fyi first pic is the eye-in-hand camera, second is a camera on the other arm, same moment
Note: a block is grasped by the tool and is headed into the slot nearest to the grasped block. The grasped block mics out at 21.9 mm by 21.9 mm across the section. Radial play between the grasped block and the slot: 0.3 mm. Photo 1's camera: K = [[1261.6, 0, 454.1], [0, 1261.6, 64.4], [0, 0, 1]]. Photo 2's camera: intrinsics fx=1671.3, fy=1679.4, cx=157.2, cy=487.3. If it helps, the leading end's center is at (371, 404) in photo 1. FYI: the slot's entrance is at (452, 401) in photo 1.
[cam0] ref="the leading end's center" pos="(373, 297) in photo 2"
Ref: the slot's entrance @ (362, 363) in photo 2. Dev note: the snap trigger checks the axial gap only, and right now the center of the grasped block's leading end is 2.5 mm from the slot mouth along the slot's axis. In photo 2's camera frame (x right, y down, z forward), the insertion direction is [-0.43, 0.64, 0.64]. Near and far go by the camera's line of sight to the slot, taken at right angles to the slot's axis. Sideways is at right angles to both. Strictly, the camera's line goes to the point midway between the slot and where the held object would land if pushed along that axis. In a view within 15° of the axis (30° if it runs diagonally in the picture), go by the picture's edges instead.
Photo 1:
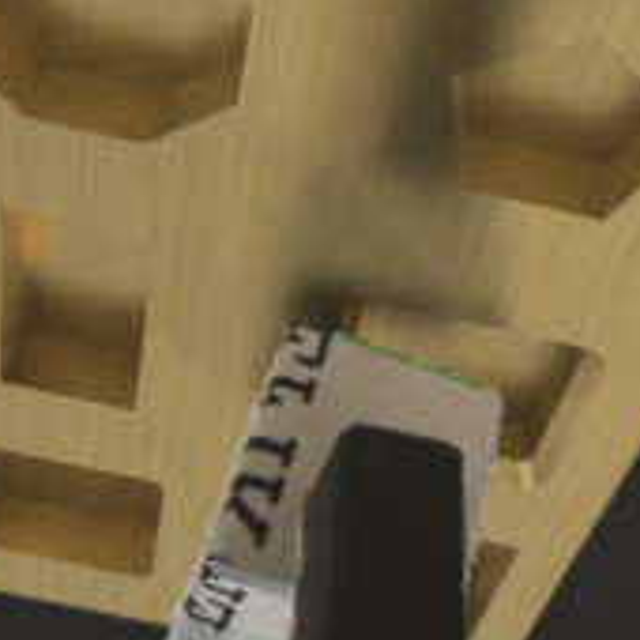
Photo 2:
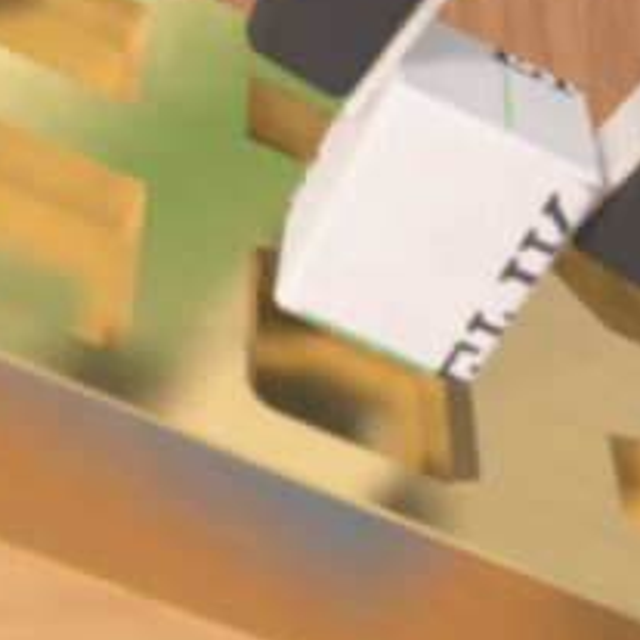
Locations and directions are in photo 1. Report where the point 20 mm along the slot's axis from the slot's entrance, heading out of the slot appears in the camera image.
(431, 586)
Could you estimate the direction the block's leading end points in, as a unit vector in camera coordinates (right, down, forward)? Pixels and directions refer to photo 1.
[0.19, -0.66, 0.73]
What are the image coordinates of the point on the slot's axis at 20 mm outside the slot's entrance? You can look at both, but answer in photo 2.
(471, 216)
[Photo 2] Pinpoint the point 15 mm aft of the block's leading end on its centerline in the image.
(443, 178)
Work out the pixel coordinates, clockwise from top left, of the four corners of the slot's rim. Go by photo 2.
(267, 255), (450, 337), (465, 478), (263, 393)
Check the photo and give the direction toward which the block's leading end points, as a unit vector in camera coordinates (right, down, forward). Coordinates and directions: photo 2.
[-0.39, 0.72, 0.58]
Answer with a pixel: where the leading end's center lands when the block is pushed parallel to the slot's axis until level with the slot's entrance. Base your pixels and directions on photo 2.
(361, 314)
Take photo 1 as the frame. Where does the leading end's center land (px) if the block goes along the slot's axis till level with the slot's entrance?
(375, 384)
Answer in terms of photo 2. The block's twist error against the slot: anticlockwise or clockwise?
The twist error is clockwise.
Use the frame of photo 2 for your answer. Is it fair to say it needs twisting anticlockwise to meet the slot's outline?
Yes
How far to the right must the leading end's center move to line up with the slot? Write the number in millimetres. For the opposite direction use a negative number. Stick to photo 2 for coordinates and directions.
3.1
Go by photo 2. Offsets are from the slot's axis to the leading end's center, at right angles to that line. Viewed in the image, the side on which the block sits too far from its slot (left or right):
Left
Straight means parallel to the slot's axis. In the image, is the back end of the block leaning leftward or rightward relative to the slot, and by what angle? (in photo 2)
Leftward, 5°
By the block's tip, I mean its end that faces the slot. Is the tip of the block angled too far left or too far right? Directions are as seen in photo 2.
Too far right
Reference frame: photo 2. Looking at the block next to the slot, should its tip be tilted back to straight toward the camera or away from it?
Its tip should be tilted back away from the camera.
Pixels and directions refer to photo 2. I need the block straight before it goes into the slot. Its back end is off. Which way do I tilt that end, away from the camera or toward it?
Toward the camera.
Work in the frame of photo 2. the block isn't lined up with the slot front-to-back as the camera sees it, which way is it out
back, away from the camera
